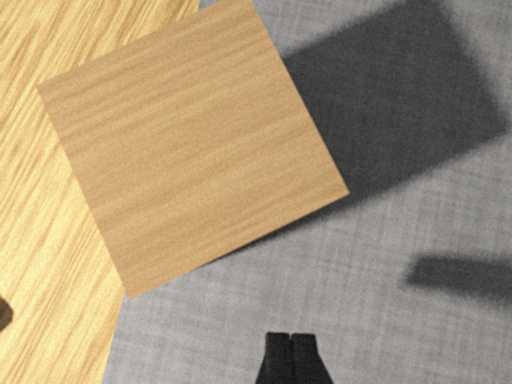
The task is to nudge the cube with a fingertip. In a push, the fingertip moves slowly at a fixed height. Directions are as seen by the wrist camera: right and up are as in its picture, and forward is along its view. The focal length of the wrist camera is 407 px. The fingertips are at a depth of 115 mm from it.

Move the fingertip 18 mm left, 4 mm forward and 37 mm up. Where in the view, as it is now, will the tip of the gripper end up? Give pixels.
(226, 215)

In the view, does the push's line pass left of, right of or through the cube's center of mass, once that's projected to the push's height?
Through it

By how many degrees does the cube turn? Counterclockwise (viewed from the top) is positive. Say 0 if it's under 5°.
0
